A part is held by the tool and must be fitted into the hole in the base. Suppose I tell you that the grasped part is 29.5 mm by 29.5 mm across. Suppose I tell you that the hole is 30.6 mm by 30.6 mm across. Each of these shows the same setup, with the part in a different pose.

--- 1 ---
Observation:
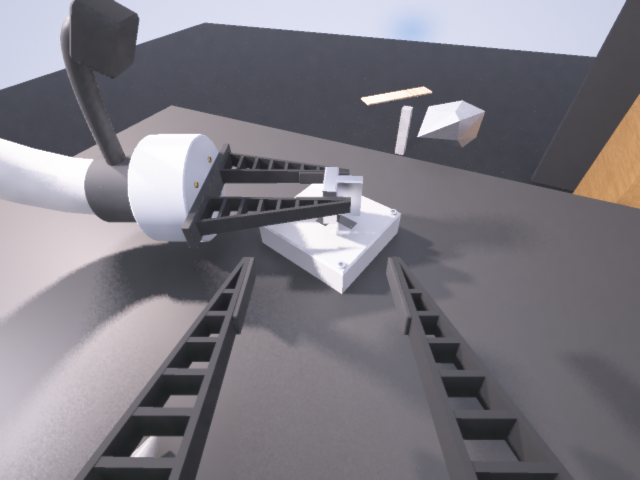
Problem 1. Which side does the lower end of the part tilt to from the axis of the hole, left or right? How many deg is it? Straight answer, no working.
right, 1°
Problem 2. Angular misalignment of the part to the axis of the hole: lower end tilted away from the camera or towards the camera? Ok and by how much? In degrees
away, 3°
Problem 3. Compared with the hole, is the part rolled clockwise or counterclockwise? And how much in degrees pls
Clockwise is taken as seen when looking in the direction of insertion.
counterclockwise, 33°
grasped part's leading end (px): (342, 212)
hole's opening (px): (339, 218)

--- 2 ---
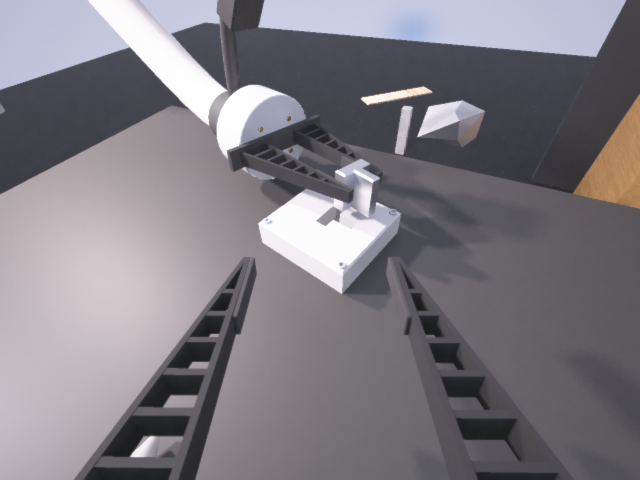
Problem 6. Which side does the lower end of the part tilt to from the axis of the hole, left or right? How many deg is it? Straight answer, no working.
left, 1°
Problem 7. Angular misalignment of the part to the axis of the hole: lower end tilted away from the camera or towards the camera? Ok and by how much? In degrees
towards, 2°
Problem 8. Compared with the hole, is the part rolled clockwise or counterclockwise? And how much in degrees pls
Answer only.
clockwise, 9°
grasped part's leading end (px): (357, 208)
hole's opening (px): (339, 218)

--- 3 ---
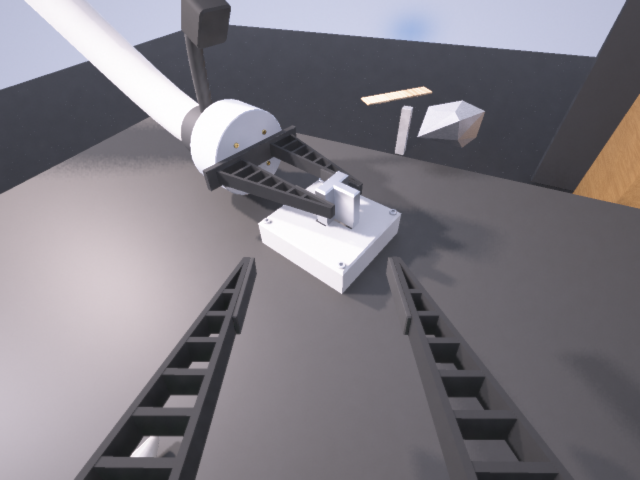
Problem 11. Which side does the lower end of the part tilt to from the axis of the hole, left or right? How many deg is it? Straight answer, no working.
right, 2°
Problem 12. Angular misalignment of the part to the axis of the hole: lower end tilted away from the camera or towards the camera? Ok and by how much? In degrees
away, 3°
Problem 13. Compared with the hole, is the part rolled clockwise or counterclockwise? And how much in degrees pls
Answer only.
clockwise, 1°
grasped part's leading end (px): (342, 219)
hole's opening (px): (339, 218)

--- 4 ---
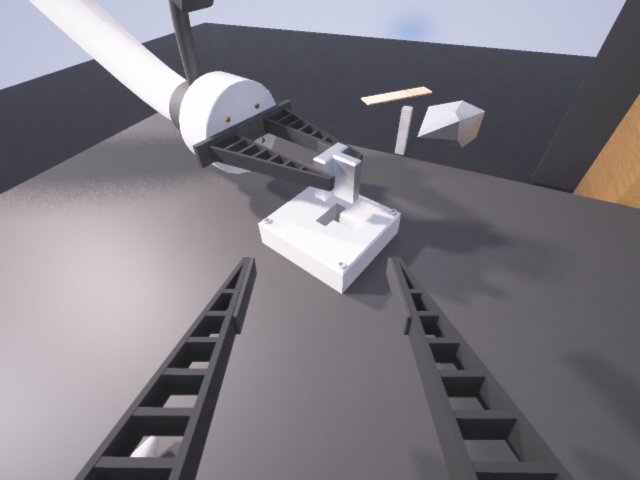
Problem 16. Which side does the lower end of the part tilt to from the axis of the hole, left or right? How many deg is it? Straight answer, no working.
0°
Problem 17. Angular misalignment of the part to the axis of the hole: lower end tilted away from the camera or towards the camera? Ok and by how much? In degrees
0°
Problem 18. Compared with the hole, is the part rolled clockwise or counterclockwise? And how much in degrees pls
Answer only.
0°
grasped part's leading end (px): (340, 195)
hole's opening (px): (339, 218)

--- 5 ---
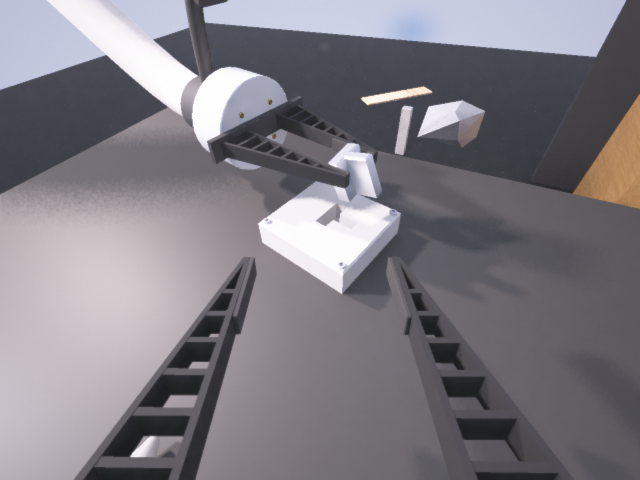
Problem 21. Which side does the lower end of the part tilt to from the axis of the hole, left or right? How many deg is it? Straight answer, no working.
right, 19°
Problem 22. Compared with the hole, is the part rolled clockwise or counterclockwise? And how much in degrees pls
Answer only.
0°
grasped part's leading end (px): (364, 192)
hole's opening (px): (339, 218)

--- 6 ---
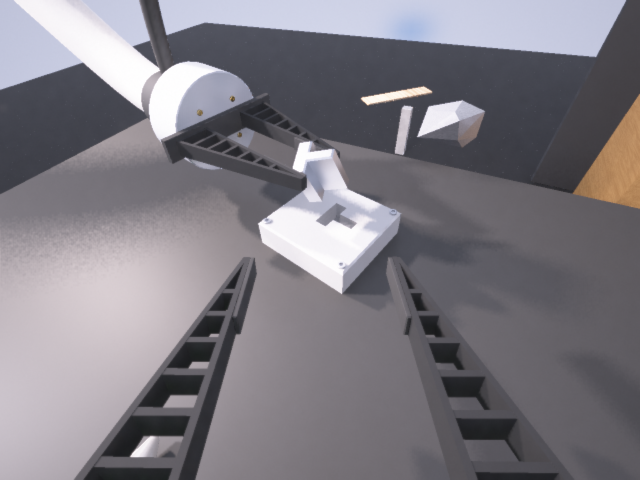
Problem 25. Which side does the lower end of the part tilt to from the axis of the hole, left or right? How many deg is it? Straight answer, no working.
right, 19°
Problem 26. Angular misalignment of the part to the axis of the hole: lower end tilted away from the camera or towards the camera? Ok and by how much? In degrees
away, 15°
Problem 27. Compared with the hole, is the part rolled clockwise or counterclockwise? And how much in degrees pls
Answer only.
counterclockwise, 25°
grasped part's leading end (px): (330, 186)
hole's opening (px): (339, 218)

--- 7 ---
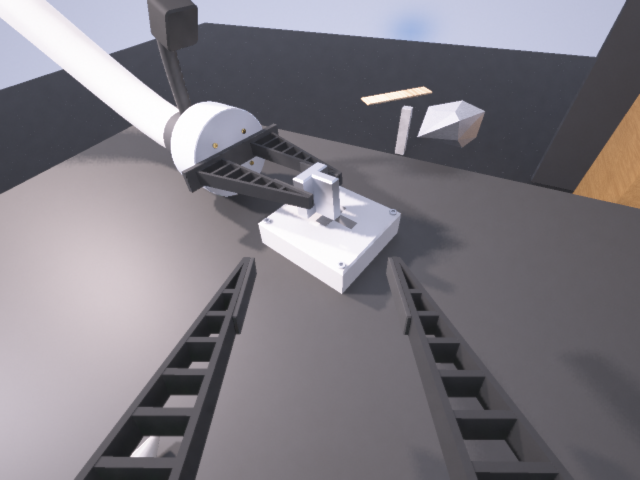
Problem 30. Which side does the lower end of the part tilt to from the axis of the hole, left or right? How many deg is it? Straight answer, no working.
right, 3°
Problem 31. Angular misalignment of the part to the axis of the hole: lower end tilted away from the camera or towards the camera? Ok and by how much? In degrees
towards, 3°
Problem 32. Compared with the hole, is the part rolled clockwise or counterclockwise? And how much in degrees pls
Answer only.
0°
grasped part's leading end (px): (323, 212)
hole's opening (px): (339, 218)

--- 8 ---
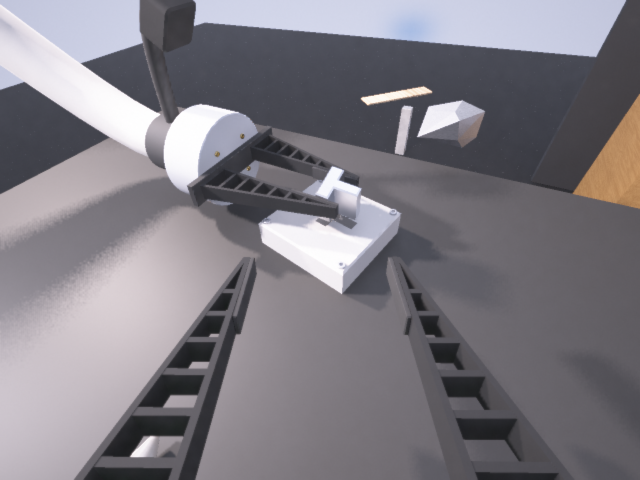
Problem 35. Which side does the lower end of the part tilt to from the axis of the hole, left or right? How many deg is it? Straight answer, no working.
right, 2°
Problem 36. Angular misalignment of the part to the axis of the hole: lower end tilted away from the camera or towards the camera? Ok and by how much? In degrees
away, 17°
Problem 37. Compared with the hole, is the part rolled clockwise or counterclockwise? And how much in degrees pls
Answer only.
counterclockwise, 11°
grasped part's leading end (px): (341, 211)
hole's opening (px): (339, 218)
